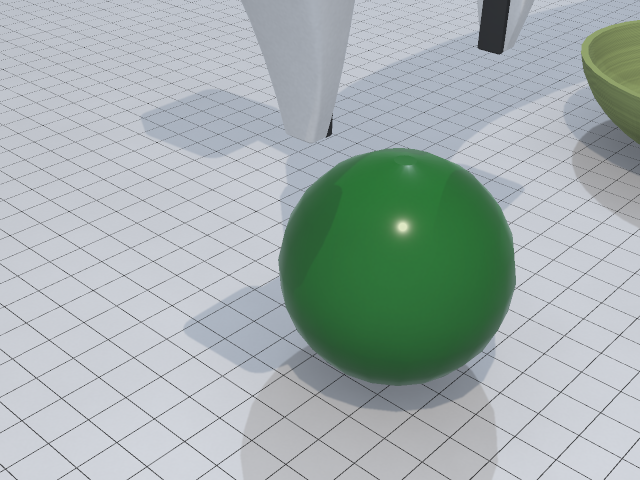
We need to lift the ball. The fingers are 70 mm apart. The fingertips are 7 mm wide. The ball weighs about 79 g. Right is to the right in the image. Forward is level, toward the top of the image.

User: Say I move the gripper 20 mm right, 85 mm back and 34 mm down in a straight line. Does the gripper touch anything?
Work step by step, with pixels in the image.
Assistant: Path of the gripper's tip: (413, 87) to (554, 446)
Height above the table: 83 mm to 49 mm
Nothing is in the way.
Answer: No
